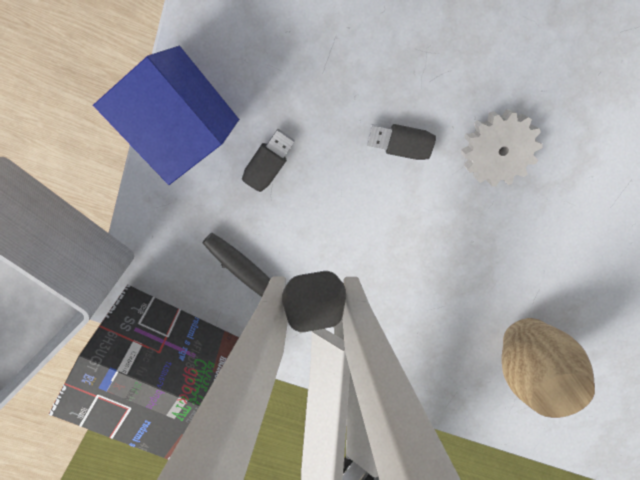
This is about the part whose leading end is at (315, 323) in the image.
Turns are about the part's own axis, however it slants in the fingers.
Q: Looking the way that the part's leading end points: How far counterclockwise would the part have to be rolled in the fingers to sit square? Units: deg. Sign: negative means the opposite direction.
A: -10
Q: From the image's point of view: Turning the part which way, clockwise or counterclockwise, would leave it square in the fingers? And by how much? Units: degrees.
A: Clockwise, 10 degrees
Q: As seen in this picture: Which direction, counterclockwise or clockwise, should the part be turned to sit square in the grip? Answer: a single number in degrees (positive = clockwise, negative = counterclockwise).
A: +10
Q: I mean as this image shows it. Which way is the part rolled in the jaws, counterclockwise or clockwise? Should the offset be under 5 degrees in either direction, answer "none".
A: Counterclockwise
